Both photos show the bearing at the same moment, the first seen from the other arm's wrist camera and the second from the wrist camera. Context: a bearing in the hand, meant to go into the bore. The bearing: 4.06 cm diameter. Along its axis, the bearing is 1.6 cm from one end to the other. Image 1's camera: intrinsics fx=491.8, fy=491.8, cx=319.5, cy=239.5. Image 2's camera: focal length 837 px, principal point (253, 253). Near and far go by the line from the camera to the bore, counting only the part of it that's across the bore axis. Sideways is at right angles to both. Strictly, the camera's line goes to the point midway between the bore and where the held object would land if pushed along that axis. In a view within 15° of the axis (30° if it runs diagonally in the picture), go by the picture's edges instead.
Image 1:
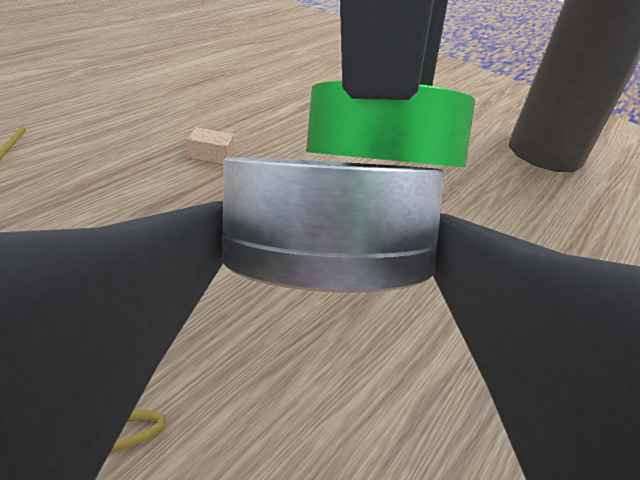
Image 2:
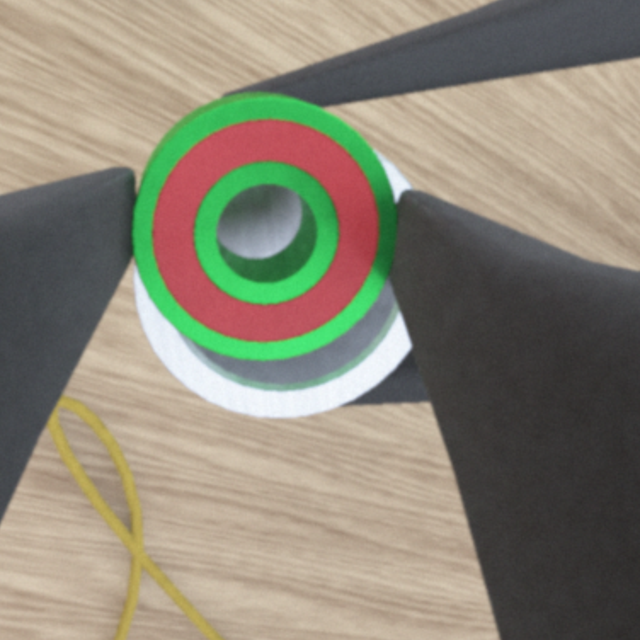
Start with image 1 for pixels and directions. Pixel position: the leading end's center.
(384, 159)
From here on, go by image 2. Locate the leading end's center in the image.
(256, 214)
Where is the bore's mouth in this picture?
(287, 279)
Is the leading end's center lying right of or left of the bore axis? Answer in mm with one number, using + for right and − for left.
-0.1
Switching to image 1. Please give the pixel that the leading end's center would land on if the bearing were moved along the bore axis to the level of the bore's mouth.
(383, 165)
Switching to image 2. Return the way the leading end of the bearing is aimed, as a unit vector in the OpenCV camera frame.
[-0.10, -0.23, 0.97]
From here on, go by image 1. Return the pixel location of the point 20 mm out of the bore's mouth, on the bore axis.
(338, 80)
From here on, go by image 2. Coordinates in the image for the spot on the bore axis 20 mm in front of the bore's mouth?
(305, 319)
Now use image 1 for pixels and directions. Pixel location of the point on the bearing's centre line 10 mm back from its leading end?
(389, 119)
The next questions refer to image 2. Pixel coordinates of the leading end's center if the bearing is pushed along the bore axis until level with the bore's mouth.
(255, 211)
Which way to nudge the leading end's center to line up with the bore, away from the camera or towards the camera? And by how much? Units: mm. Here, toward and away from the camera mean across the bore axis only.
13.6 mm away
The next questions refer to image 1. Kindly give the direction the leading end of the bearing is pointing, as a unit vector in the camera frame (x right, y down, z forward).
[-0.09, 0.98, 0.18]
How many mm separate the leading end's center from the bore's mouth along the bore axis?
1.5 mm
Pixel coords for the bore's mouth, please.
(333, 163)
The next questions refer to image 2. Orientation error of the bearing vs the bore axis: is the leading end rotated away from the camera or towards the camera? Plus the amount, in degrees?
2° away
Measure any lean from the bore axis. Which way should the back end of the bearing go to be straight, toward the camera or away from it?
Away from the camera, by 2°.
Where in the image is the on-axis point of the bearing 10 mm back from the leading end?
(262, 225)
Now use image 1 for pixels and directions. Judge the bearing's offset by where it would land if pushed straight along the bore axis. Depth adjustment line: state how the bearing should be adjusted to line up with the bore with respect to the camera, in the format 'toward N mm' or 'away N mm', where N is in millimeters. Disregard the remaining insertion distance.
toward 4.5 mm
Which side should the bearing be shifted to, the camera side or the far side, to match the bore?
The camera side, 4.5 mm.
